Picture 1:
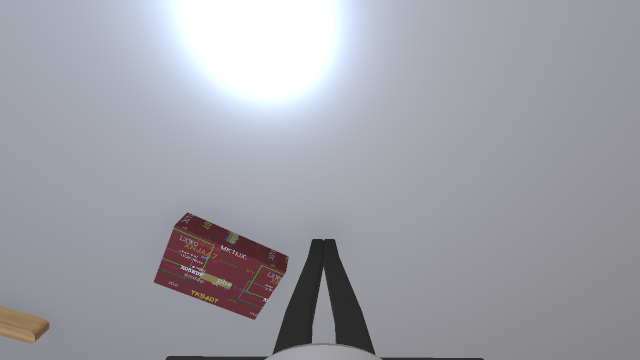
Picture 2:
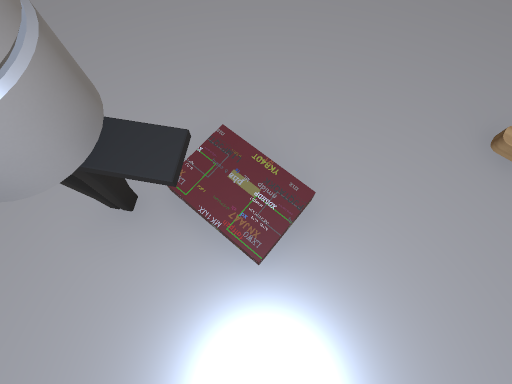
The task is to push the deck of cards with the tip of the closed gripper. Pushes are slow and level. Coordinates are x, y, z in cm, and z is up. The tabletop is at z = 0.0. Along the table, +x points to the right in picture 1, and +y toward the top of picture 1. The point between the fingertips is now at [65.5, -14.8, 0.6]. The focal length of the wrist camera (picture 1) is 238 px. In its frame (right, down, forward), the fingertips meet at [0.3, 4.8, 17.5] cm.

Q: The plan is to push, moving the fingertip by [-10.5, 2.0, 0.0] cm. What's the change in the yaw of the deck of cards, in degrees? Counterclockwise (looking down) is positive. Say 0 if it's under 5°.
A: 13
